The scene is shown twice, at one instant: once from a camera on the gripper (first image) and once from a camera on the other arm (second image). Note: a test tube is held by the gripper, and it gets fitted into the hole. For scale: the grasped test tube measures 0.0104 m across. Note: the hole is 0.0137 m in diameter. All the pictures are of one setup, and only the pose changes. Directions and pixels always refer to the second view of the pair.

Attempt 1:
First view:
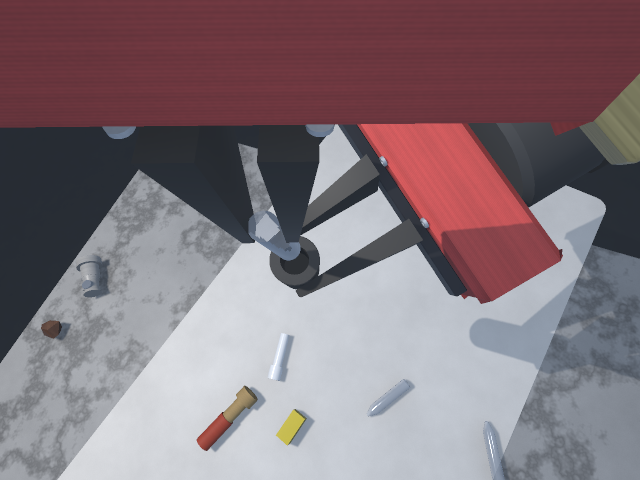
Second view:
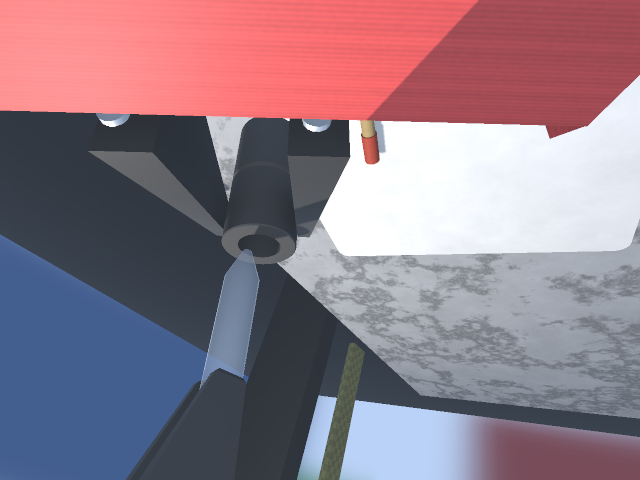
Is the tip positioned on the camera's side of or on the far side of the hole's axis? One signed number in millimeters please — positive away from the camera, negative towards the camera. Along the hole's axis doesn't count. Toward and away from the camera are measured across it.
-0.6

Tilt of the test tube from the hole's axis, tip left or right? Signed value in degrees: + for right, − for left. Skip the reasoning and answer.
3.3

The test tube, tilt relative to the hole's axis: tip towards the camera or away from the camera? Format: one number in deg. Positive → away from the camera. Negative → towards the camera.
-6.0
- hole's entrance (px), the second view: (259, 246)
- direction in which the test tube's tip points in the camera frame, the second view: [0.08, -0.87, 0.48]

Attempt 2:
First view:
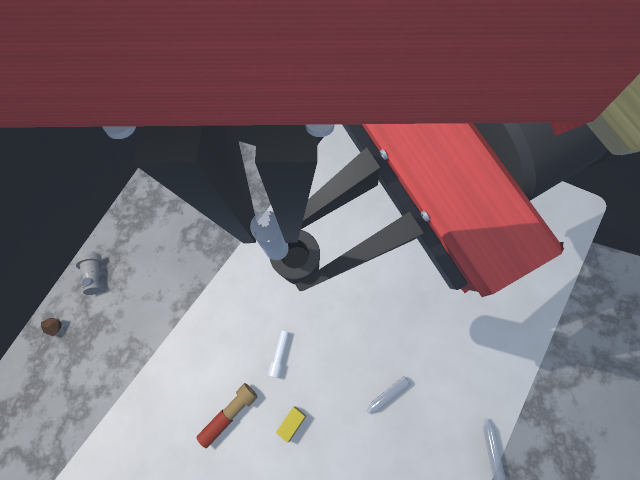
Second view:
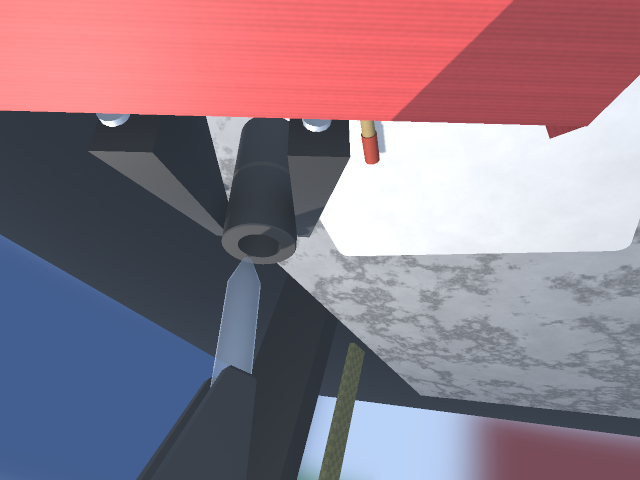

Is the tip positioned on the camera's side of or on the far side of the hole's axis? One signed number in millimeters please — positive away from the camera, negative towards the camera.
6.9

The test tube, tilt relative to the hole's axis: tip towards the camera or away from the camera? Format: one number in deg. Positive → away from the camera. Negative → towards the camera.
2.2
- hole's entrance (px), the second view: (259, 246)
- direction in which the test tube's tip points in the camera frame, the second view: [-0.01, -0.81, 0.59]
